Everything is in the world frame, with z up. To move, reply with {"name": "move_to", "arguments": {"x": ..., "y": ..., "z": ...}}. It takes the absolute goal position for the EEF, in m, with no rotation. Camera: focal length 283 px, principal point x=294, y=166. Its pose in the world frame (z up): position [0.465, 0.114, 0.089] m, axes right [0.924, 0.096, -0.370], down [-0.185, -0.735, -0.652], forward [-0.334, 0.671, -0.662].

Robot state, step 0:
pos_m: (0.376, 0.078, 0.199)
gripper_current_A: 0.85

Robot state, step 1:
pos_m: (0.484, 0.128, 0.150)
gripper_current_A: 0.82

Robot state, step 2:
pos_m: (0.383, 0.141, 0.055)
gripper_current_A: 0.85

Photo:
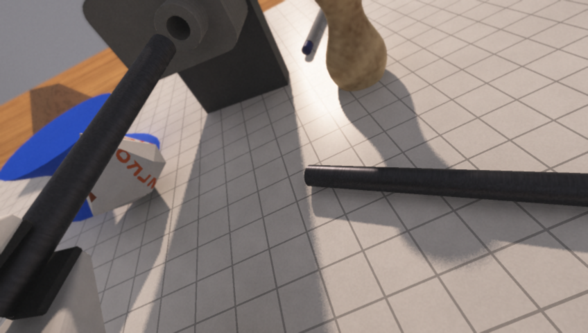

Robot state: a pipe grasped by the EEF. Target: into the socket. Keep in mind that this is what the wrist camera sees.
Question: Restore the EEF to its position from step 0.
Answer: {"name": "move_to", "arguments": {"x": 0.376, "y": 0.078, "z": 0.199}}
